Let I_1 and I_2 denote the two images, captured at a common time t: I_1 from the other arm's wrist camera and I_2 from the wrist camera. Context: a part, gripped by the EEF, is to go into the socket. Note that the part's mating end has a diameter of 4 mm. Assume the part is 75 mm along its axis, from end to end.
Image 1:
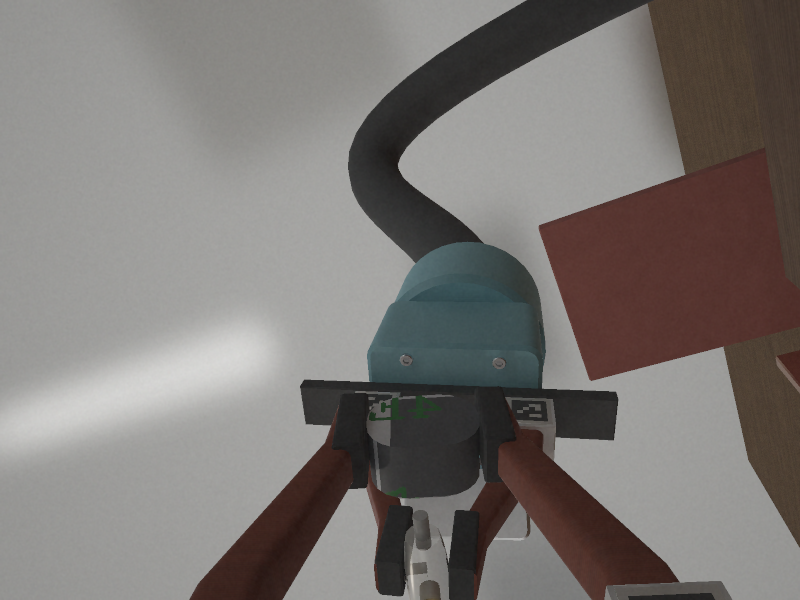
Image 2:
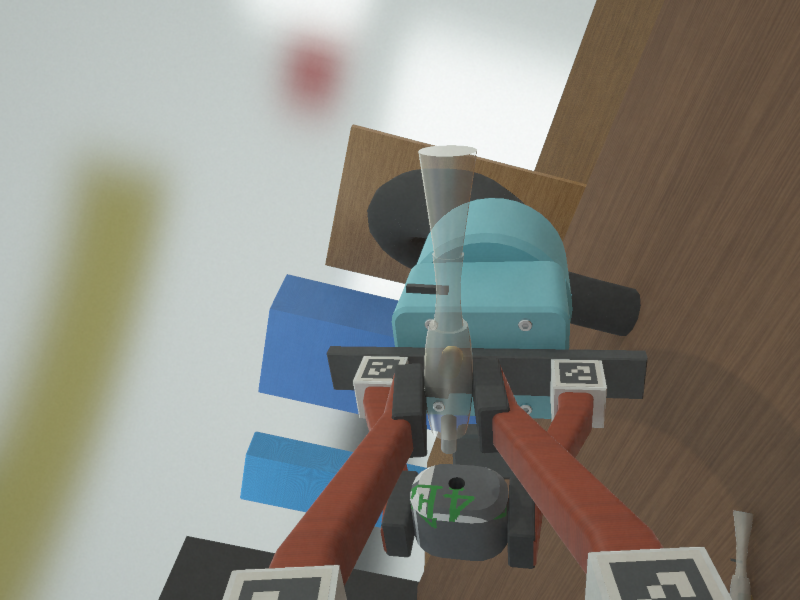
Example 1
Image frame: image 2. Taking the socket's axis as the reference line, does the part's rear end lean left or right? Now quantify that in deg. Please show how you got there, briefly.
Leading end at (448, 449)
50 mm back along its center line: (448, 268)
If it were straight, that would be at (434, 271)
The difference has a component of 14.4 px right
At about 4.6 px/mm, that's 14.4 / 4.6 = 3.1 mm
Its rear end leans asin(3.1 / 50) = 4° that way, so its leading end points left
=> 4° right
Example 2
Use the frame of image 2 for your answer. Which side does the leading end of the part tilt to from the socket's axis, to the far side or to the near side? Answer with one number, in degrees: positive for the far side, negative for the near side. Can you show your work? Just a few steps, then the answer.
If it were straight, the part would be seen about 49° from end-on
It's seen about 50° from end-on
Its rear end leans 50 - 49 = 1° to the far side, so its leading end points to the near side
=> -1
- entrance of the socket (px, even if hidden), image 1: (423, 477)
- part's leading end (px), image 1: (420, 515)
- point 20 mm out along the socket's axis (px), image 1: (426, 540)
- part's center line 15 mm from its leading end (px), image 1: (426, 561)
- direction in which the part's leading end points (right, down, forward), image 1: [-0.11, -0.93, -0.36]
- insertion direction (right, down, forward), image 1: [-0.06, -0.91, -0.40]
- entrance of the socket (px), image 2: (456, 483)
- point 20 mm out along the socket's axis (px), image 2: (452, 424)
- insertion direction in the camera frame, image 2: [0.10, 0.88, 0.46]
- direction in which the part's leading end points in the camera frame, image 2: [0.04, 0.90, 0.43]
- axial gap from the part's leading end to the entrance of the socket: 11.9 mm
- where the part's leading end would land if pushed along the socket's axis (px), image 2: (451, 483)
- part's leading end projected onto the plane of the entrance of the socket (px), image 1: (417, 476)
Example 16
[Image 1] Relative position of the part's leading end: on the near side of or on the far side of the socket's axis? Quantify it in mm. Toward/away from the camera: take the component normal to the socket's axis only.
0.2 mm to the far side
